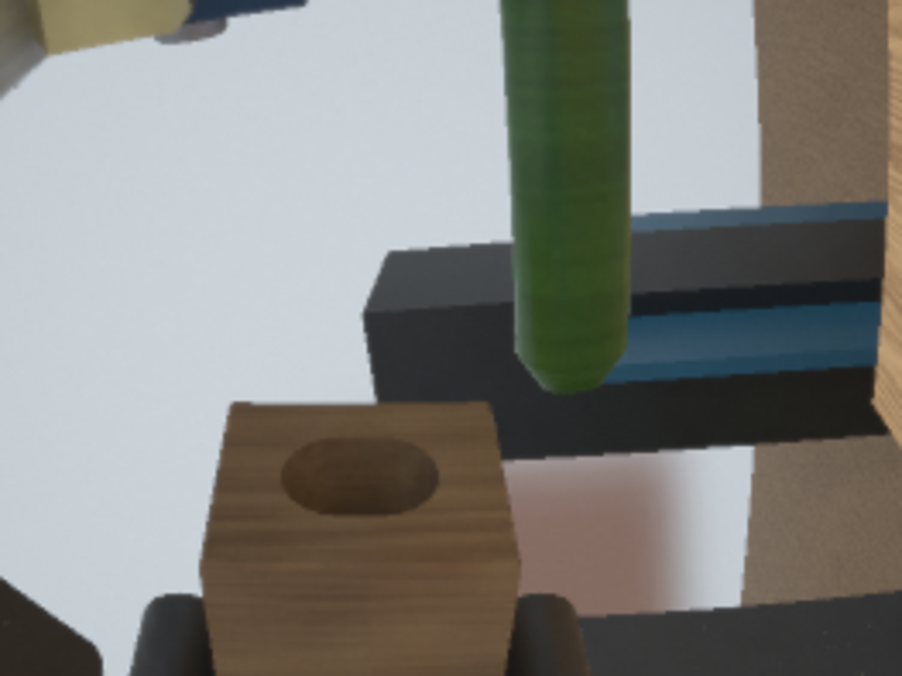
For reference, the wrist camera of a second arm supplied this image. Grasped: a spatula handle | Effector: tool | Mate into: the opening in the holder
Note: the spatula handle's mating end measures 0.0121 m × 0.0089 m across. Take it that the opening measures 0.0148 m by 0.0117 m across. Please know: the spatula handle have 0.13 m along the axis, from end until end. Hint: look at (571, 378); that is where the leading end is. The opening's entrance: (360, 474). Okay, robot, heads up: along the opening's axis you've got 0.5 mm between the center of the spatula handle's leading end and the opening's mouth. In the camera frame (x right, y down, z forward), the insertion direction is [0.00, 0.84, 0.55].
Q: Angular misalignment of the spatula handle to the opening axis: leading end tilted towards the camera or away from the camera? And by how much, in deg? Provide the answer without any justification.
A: Towards, 1 deg
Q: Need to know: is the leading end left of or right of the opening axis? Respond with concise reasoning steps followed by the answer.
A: Leading end at (571, 378), opening at (360, 474)
Gap along the axis ≈ 0.5 mm
Pushed straight in, it lands at (570, 382)
Its miss has a component of 201.6 px right
Scale that way ≈ 9.93 px/mm
Offset = 201.6 / 9.93 = 20.3 mm
Answer: Right
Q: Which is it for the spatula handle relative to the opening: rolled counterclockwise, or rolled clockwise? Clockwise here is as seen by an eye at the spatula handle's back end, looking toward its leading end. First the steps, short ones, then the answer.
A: Across its leading end, its midline runs from (540, 384) to (602, 373)
Matched to the opening, that would run from (538, 381) to (603, 375)
So it's rolled about 9° counterclockwise
Answer: Counterclockwise
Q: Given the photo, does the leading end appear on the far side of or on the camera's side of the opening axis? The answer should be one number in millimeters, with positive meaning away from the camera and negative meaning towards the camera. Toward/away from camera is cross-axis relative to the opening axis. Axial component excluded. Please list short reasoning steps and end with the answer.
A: Leading end at (571, 378), opening at (360, 474)
Gap along the axis ≈ 0.5 mm
Pushed straight in, it lands at (570, 382)
Its miss has a component of 109.3 px away from the camera
Scale that way ≈ 5.89 px/mm
Offset = 109.3 / 5.89 = 18.6 mm
Answer: 18.6
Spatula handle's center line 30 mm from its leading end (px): (569, 108)
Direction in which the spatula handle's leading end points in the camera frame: [0.11, 0.85, 0.51]
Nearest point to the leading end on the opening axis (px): (360, 470)
